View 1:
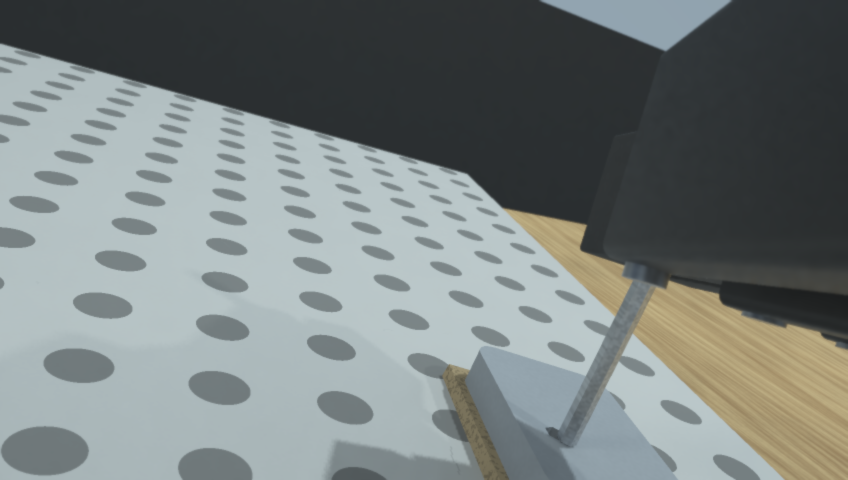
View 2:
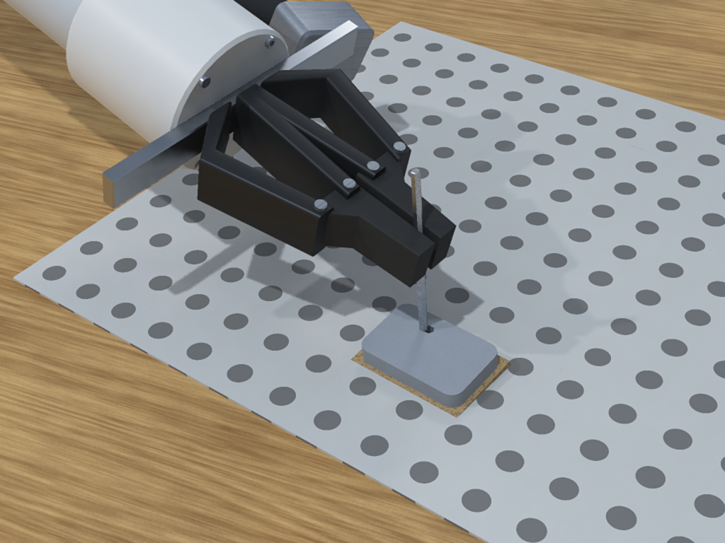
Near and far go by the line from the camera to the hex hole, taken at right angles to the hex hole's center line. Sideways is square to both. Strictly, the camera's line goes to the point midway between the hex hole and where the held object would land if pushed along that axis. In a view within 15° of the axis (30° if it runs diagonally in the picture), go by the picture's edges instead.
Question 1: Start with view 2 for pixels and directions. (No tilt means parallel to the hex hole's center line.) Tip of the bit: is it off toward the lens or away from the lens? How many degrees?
Toward the lens, 2°
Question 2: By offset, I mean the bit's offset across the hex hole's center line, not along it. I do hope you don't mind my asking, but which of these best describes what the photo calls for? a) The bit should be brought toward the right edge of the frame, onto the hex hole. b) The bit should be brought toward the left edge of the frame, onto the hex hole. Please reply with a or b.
a
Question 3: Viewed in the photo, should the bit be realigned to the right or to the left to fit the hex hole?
Right
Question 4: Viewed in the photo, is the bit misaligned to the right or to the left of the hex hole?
Left
